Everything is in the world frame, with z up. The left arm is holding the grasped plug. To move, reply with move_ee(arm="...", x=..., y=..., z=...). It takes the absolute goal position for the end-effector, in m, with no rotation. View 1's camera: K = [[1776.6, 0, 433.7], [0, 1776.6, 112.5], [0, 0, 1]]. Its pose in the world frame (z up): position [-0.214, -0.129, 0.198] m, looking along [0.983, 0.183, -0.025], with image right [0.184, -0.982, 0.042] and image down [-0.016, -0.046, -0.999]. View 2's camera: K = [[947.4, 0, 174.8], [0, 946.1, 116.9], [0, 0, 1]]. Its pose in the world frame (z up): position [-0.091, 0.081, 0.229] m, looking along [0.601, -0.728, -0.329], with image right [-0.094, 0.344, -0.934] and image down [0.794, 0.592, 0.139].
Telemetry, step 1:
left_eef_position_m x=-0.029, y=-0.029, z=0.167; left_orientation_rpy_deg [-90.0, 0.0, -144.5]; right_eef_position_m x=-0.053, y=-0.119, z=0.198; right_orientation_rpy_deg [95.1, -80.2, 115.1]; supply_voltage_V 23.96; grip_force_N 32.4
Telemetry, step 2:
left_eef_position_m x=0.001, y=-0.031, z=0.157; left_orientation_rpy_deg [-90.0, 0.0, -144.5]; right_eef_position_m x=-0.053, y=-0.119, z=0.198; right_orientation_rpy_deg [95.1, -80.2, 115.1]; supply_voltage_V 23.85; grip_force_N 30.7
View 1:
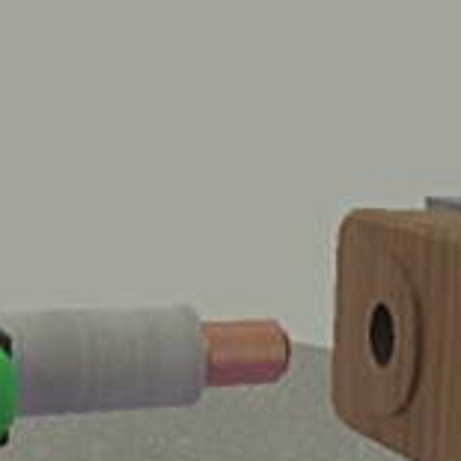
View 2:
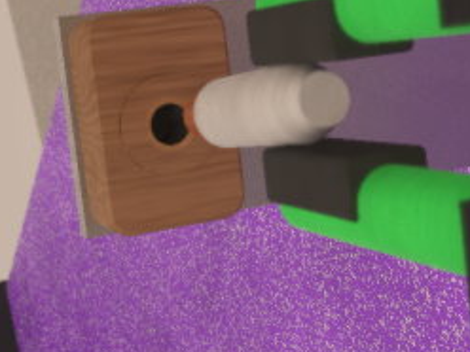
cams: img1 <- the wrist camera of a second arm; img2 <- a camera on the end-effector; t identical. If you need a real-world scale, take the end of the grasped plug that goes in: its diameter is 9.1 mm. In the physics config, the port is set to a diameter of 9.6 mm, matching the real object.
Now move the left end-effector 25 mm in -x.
move_ee(arm="left", x=-0.024, y=-0.031, z=0.157)

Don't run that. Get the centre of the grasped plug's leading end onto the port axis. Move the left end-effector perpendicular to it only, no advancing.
move_ee(arm="left", x=0.003, y=-0.030, z=0.158)
